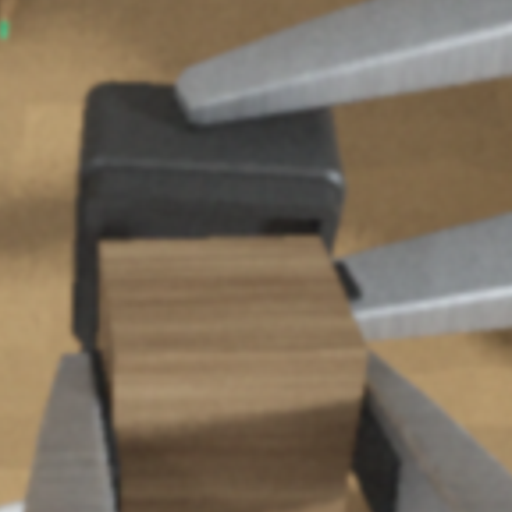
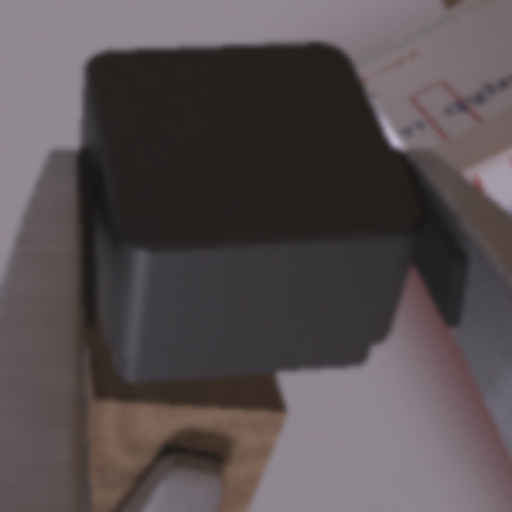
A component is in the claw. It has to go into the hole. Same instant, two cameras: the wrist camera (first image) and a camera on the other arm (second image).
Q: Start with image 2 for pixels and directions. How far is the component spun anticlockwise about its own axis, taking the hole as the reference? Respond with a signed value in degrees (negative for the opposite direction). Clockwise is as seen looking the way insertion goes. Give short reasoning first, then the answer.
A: Across its leading end, its midline runs from (83, 325) to (265, 339)
Matched to the hole, that would run from (83, 328) to (264, 337)
So it's rolled about 2° anticlockwise
Answer: +2
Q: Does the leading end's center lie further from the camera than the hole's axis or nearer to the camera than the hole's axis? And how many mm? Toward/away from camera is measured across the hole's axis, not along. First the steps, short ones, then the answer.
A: Image 2: leading end at (175, 332), hole at (219, 274)
Image 1: leading end at (203, 329), hole at (200, 294)
Let g be the gap along the axis, d the offset away from image 2's camera, and s the offset to the right in image 2
s ≈ -4.4 mm
In image 2 it looks 8.5 mm out along the axis: 0.67 g - 0.74 d - 0.02 s = 8.5
In image 1 it looks 0.2 mm across the axis (right is positive): -0.98 d + 0.19 s = 0.2
Solving: g = 11.4 mm, d = -1.1 mm
Answer: Nearer, 1.1 mm
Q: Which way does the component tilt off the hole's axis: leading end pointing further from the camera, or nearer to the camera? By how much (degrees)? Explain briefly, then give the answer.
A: Leading end at (175, 332)
20 mm back along its center line: (141, 436)
If it were straight, that would be at (162, 424)
The difference has a component of 17.6 px nearer to the camera
At about 6.1 px/mm, that's 17.6 / 6.1 = 2.9 mm
Its back end leans asin(2.9 / 20) = 8° that way, so its leading end points further from the camera
Answer: Further, 8°
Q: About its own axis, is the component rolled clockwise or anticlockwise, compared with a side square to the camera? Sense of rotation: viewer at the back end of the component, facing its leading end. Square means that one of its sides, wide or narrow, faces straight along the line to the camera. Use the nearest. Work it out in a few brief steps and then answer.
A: Across its leading end, its midline runs from (83, 325) to (265, 339)
Square to the camera, that would run from (86, 300) to (266, 366)
So it's rolled about 22° clockwise
Answer: Clockwise
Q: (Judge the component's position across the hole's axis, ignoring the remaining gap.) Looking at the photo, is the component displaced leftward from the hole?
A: Yes
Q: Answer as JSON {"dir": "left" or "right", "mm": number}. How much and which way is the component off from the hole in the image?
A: {"dir": "left", "mm": 4.4}
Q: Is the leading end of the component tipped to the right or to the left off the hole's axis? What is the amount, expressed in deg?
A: Right, 7°
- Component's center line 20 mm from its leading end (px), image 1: (229, 436)
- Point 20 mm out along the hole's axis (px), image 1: (204, 409)
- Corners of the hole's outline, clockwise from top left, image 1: (102, 207), (322, 219), (290, 372), (93, 359)
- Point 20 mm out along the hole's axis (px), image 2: (203, 374)
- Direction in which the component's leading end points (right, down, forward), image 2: [0.18, -0.84, -0.51]
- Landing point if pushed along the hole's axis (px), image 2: (183, 274)
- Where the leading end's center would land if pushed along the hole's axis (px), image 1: (201, 267)
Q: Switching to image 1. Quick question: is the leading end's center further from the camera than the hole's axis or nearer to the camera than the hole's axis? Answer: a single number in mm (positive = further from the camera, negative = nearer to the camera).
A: -4.5
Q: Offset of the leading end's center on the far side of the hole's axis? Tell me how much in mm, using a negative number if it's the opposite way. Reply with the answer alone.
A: -4.5
